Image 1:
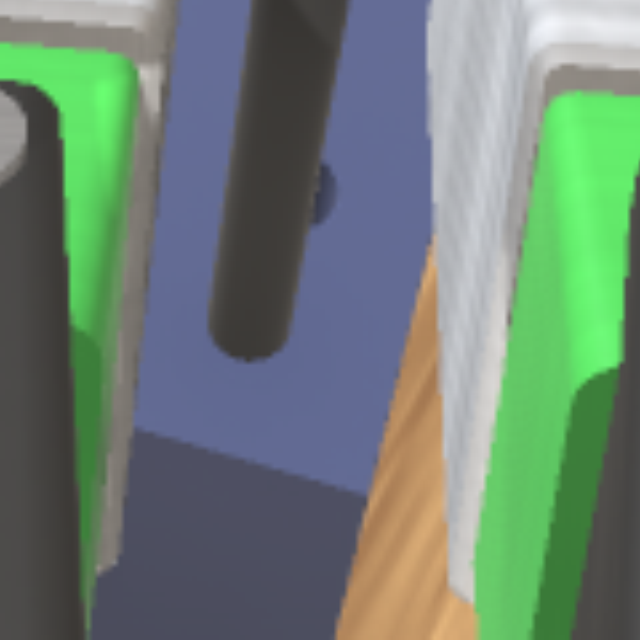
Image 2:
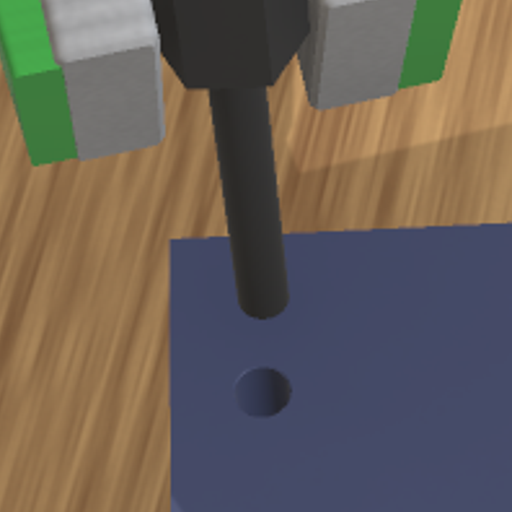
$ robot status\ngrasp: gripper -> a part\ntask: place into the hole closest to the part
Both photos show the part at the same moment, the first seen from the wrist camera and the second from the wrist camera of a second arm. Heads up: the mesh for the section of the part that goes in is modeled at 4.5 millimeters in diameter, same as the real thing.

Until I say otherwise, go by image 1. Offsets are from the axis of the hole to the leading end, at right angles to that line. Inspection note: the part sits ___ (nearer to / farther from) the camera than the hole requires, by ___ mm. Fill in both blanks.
Nearer to, 9 mm
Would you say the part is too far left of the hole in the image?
Yes
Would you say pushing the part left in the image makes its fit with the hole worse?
Yes
